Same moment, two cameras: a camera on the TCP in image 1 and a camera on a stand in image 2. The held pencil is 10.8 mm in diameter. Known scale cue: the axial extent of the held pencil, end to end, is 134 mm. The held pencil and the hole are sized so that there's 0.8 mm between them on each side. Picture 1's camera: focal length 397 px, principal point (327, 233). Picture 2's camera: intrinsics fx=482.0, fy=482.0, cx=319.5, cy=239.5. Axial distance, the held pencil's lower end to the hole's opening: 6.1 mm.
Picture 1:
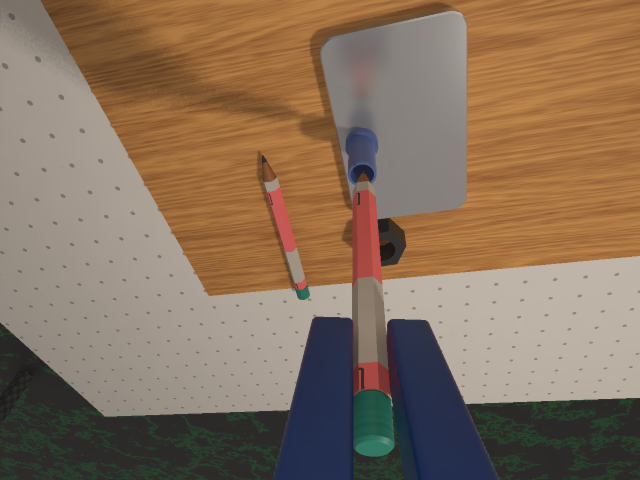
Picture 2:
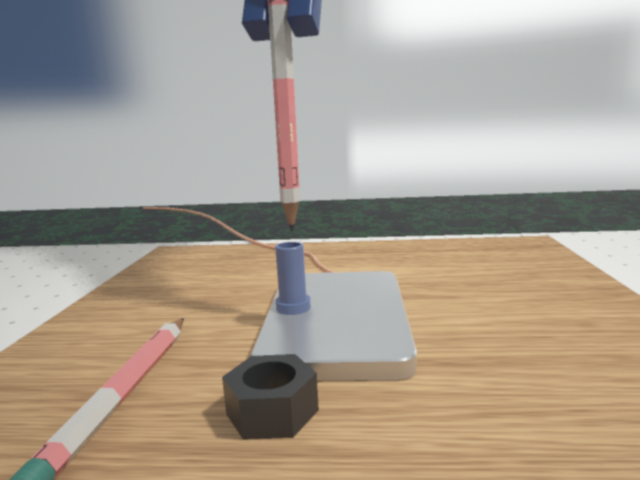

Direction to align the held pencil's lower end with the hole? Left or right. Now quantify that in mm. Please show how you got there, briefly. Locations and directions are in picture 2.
Leading end at (291, 231), hole at (289, 244)
Gap along the axis ≈ 6.1 mm
Pushed straight in, it lands at (292, 242)
Its miss has a component of 3.6 px right
Scale that way ≈ 1.85 px/mm
Offset = 3.6 / 1.85 = 1.9 mm
=> 1.9 mm left

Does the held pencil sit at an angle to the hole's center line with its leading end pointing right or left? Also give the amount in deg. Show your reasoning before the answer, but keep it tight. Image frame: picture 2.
Leading end at (291, 231)
50 mm back along its center line: (286, 137)
If it were straight, that would be at (285, 137)
The difference has a component of 0.9 px right
At about 1.94 px/mm, that's 0.9 / 1.94 = 0.5 mm
Its back end leans asin(0.5 / 50) = 1° that way, so its leading end points left
=> 1° left

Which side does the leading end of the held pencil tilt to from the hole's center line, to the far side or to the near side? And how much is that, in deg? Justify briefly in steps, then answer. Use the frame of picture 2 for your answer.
If it were straight, the held pencil would be seen about 77° from end-on
It's seen about 77° from end-on
Its back end leans 77 - 77 = 0°
=> 0°

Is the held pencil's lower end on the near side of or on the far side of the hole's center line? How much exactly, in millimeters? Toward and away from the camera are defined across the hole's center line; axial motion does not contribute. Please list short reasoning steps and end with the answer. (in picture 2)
Picture 2: leading end at (291, 231), hole at (289, 244)
Picture 1: leading end at (363, 172), hole at (362, 174)
Let g be the gap along the axis, d the offset away from picture 2's camera, and s the offset to the right in picture 2
s ≈ 2.0 mm
In picture 2 it looks 7.2 mm out along the axis: 0.97 g + 0.26 d = 7.2
In picture 1 it looks -1.4 mm out along the axis: 0.52 g - 0.82 d - 0.24 s = -1.4
Solving: g = 6.1 mm, d = 5.0 mm
=> 5.0 mm to the far side
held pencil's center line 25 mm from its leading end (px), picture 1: (364, 200)
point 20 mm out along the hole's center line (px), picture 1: (362, 196)
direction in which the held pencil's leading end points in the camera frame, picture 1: [0.05, -0.63, 0.77]
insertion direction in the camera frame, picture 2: [0.05, 0.97, 0.25]
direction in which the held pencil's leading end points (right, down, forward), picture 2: [0.04, 0.97, 0.25]
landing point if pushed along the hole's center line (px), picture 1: (363, 165)

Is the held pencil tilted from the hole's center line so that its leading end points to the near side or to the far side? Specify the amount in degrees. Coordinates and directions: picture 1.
0°

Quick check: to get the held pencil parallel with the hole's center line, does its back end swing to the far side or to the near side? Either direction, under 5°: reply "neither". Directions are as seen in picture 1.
neither

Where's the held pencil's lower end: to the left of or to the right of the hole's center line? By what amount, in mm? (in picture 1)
0.5 mm right
